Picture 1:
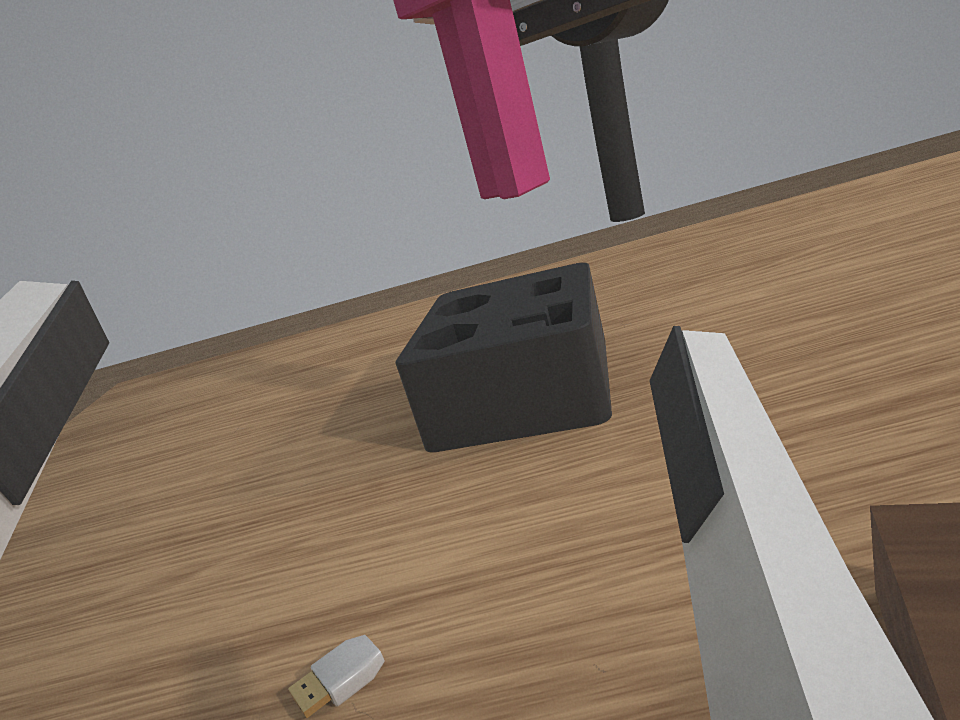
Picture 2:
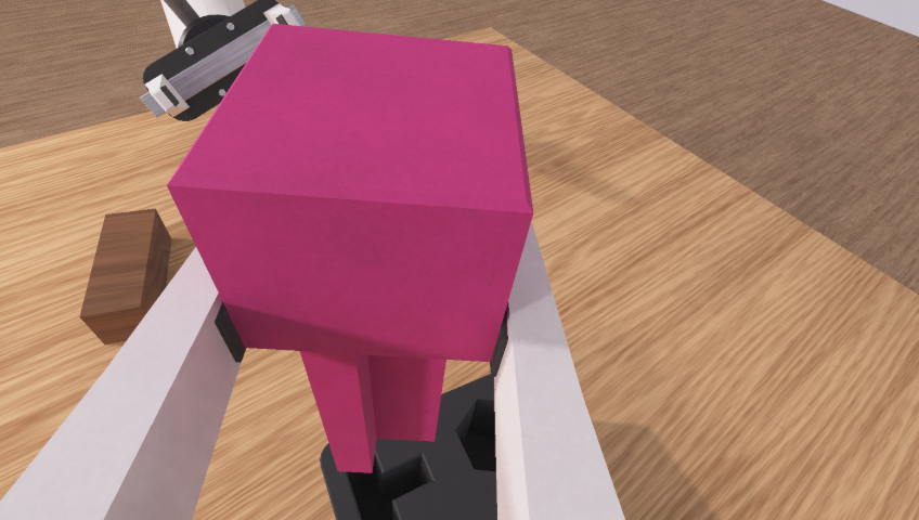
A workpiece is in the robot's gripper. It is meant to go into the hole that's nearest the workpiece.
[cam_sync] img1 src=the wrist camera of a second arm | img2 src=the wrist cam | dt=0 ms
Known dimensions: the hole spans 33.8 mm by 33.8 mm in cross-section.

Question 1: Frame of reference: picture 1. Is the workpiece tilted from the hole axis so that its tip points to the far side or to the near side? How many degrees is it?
0°

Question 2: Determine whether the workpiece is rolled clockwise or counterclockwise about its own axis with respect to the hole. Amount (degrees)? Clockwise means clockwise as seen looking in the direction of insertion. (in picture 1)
Clockwise, 27°

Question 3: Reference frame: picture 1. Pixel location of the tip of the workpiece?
(510, 193)

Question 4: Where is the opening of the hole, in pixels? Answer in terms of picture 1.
(540, 316)

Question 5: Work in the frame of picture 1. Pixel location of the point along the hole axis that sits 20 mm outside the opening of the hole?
(531, 281)

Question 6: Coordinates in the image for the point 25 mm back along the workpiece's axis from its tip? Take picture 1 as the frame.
(497, 142)

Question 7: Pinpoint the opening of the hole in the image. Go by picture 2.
(392, 483)

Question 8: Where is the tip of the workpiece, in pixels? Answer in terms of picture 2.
(390, 427)

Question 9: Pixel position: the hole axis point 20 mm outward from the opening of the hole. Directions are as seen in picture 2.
(392, 469)

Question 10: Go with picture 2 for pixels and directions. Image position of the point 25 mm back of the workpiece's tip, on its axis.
(389, 396)

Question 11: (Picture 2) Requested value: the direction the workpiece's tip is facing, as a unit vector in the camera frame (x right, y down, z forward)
[-0.09, 0.66, 0.75]

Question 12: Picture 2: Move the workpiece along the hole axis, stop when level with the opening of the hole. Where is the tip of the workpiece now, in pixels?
(393, 484)

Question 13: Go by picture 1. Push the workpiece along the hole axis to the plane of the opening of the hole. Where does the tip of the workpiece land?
(540, 316)

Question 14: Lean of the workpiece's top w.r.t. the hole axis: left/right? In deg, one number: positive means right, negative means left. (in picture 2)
0
